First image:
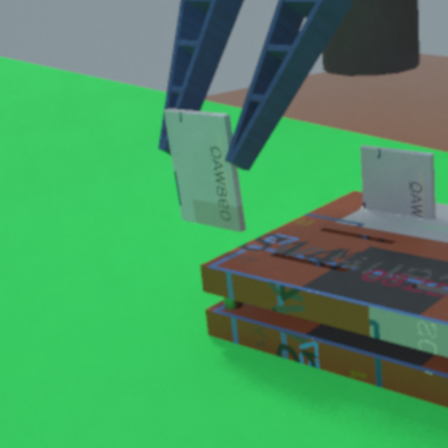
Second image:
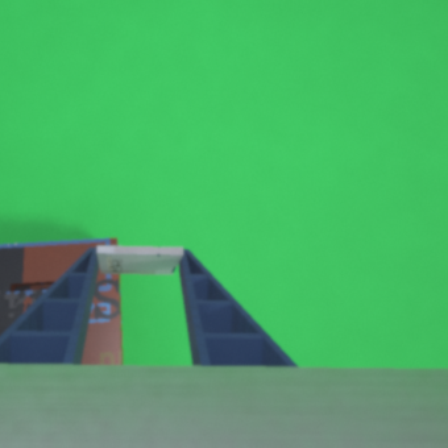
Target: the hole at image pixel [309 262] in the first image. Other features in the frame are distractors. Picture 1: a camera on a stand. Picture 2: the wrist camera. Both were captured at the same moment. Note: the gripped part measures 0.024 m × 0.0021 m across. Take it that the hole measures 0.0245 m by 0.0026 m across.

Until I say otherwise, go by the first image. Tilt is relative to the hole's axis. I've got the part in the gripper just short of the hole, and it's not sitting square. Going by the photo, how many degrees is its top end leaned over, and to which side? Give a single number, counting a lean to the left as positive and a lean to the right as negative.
2°
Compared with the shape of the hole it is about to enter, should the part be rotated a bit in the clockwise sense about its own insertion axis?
No
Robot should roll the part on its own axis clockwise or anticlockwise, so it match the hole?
anticlockwise
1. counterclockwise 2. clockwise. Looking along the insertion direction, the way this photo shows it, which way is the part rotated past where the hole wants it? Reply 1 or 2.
2
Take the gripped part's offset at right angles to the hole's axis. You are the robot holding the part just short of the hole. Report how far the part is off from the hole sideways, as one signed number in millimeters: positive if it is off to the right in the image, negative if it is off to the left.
-24.6 mm
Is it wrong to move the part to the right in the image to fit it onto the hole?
No
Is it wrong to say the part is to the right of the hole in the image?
Yes
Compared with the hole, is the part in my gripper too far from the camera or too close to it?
It's too far from the camera.
